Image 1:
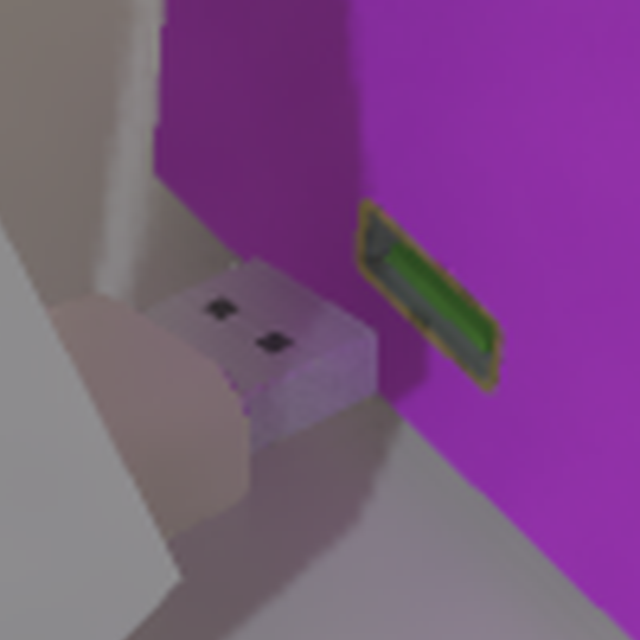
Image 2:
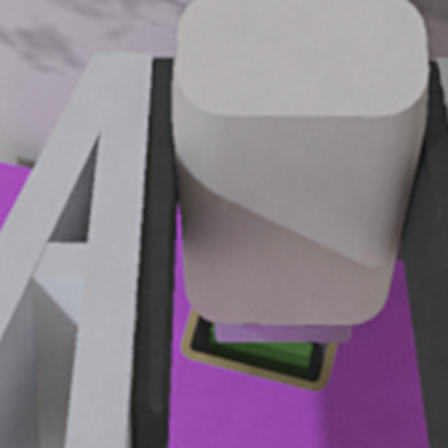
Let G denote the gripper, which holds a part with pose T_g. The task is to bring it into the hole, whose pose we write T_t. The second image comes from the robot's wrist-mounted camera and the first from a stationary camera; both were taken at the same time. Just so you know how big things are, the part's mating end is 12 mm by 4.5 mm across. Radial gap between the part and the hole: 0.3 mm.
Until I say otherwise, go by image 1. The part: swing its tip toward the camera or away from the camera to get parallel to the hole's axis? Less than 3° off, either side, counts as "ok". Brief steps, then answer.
Tip at (319, 323)
10 mm back along its center line: (194, 382)
If it were straight, that would be at (193, 393)
The difference has a component of 5.6 px toward the camera
At about 7.33 px/mm, that's 5.6 / 7.33 = 0.8 mm
Its rear end leans asin(0.8 / 10) = 5° that way, so its tip points away from the camera
=> toward
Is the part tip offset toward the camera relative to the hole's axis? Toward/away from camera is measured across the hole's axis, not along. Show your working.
Image 1: tip at (319, 323), hole at (428, 296)
Image 2: tip at (282, 318), hole at (259, 342)
Let g be the gap along the axis, d the offset away from image 1's camera, and s the offset downward in image 1
s ≈ -1.8 mm
In image 1 it looks 6.8 mm out along the axis: 0.87 g + 0.49 d = 6.8
In image 2 it looks 1.9 mm across the axis (right is positive): 0.7 d - 0.71 s = 1.9
Solving: g = 7.3 mm, d = 0.9 mm
=> no
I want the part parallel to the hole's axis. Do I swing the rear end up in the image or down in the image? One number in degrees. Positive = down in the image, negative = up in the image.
3
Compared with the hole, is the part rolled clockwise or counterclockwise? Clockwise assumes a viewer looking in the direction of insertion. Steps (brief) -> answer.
Across its tip, its midline runs from (318, 292) to (319, 354)
Matched to the hole, that would run from (324, 296) to (313, 350)
So it's rolled about 15° counterclockwise
=> counterclockwise
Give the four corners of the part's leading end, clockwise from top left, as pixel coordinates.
(257, 254), (381, 330), (381, 393), (259, 316)
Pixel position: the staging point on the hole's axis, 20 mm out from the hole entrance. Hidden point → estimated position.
(177, 436)
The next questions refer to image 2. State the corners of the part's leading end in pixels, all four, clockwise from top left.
(216, 294), (348, 295), (349, 343), (216, 342)
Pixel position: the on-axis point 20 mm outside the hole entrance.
(267, 245)
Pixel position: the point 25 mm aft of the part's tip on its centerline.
(290, 210)
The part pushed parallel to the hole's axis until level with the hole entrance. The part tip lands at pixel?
(279, 351)
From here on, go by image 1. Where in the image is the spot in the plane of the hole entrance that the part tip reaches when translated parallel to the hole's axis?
(409, 273)
